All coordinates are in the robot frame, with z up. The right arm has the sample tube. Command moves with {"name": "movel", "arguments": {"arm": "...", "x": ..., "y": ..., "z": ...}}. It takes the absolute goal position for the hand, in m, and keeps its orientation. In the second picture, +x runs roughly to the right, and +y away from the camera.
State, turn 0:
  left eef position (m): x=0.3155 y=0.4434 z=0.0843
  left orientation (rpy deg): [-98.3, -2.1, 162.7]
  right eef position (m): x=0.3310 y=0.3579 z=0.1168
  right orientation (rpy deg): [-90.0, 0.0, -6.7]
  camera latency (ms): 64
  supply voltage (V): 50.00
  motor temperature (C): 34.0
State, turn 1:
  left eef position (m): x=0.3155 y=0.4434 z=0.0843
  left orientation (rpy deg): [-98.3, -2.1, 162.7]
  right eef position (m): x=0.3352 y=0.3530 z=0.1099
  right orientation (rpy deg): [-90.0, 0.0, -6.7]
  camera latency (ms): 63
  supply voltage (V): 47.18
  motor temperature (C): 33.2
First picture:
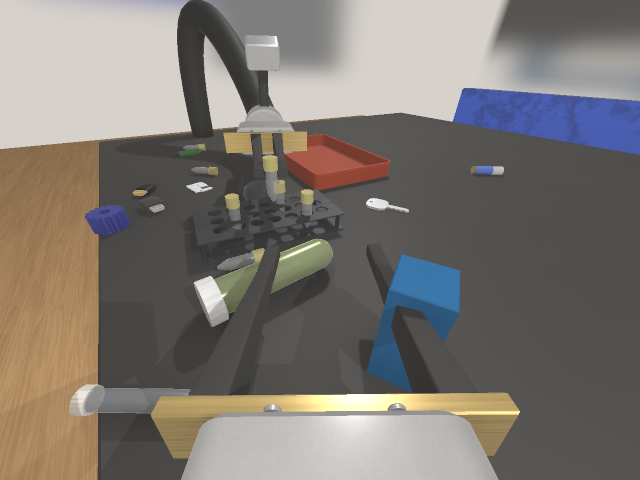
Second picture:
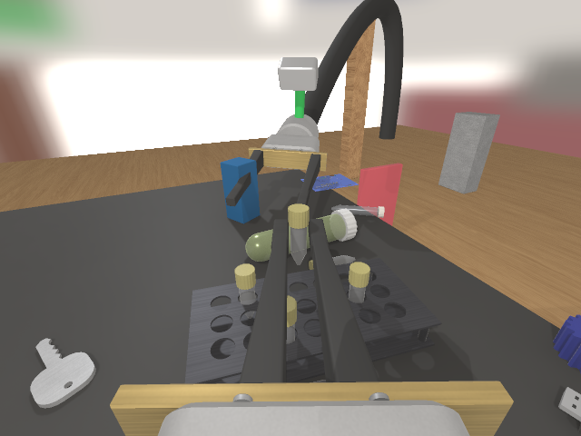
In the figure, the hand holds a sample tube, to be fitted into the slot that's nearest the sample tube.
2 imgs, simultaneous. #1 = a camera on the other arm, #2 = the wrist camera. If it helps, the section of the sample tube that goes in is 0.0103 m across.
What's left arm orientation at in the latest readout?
[-98.3, -2.1, 162.7]
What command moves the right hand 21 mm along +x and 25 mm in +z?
{"name": "movel", "arguments": {"arm": "right", "x": 0.3562, "y": 0.3530, "z": 0.1349}}
